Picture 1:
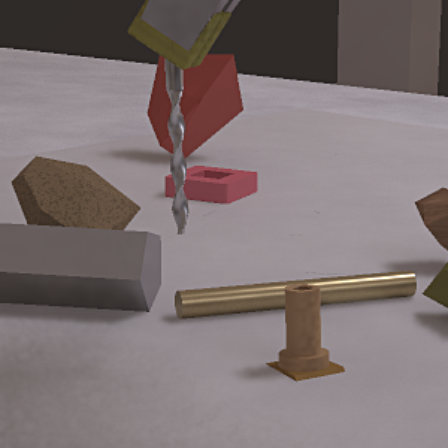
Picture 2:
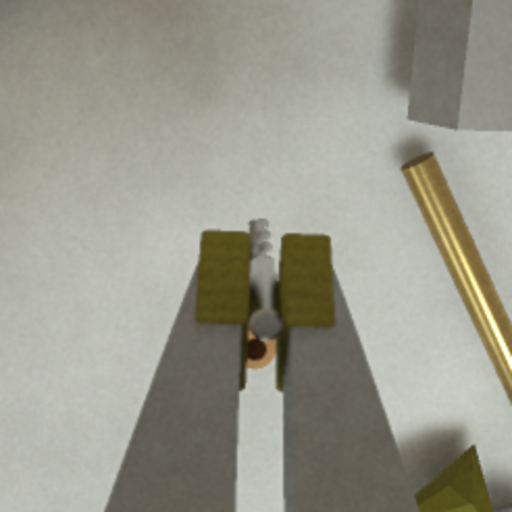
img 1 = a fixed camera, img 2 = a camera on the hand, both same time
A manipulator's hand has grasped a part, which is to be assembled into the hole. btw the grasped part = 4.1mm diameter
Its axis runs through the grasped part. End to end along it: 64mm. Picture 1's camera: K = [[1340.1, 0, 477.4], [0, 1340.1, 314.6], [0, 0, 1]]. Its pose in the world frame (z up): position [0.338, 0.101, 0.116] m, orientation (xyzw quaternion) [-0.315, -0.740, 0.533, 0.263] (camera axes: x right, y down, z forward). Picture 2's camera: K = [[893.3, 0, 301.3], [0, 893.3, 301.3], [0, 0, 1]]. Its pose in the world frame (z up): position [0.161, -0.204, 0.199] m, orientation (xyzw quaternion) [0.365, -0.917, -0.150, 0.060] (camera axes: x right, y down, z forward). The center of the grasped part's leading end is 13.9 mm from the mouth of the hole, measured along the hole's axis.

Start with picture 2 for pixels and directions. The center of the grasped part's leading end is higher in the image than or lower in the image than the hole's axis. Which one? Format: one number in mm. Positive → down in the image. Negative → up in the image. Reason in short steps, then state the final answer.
Leading end at (258, 223), hole at (254, 349)
Gap along the axis ≈ 13.9 mm
Pushed straight in, it lands at (258, 210)
Its miss has a component of 138.5 px up in the image
Scale that way ≈ 4.61 px/mm
Offset = 138.5 / 4.61 = 30.0 mm
Answer: -30.0
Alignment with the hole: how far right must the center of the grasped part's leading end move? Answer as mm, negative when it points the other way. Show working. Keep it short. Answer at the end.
Leading end at (258, 223), hole at (254, 349)
Gap along the axis ≈ 13.9 mm
Pushed straight in, it lands at (258, 210)
Its miss has a component of 5.1 px right
Scale that way ≈ 4.77 px/mm
Offset = 5.1 / 4.77 = 1.1 mm
Answer: -1.1
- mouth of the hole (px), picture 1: (302, 287)
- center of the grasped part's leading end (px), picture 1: (181, 232)
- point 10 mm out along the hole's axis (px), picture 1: (301, 249)
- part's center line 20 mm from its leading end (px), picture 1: (177, 153)
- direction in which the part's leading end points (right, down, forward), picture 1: [-0.01, 0.97, 0.24]
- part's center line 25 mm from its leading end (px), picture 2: (261, 253)
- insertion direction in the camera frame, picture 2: [-0.06, -0.28, 0.96]
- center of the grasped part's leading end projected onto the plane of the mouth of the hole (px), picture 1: (183, 286)
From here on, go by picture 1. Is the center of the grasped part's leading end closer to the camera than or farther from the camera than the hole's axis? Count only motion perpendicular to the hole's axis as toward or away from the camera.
farther
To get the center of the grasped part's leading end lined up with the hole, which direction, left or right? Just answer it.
right
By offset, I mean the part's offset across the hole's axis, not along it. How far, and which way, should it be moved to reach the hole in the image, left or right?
29.6 mm right
